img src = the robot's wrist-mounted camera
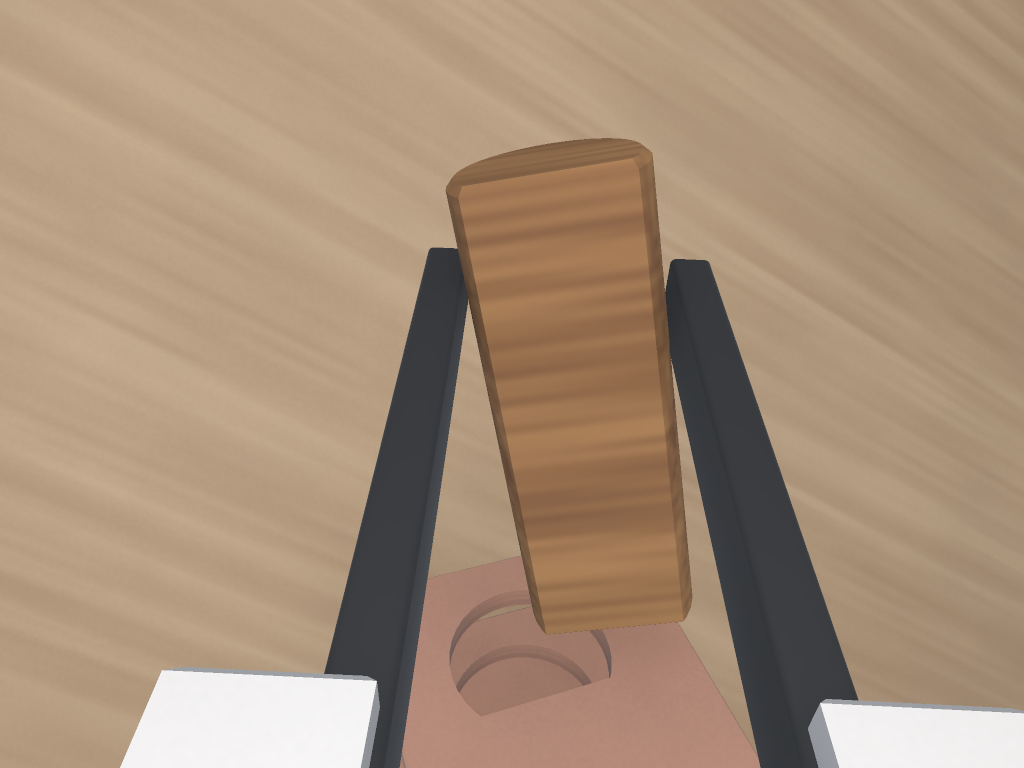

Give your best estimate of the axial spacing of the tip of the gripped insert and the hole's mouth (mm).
7.7
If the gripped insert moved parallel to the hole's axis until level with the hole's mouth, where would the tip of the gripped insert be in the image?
(607, 625)
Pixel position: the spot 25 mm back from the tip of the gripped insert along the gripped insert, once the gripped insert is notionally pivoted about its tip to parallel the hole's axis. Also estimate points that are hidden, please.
(628, 504)
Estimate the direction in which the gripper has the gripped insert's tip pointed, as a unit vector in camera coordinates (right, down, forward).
[0.17, 0.88, 0.44]
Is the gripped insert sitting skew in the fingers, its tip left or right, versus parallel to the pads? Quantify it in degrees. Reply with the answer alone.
12.1 deg right
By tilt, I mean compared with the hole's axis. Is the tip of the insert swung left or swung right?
It's swung right.
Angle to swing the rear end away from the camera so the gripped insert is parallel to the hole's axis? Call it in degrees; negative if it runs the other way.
-8.7
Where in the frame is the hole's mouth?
(530, 655)
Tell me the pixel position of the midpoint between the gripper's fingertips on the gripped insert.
(566, 281)
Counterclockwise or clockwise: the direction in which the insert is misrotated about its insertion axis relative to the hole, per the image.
clockwise
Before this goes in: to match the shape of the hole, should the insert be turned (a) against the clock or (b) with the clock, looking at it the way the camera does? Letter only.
a
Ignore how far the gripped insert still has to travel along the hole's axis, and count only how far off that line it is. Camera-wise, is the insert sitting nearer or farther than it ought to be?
farther
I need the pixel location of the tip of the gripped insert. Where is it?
(611, 600)
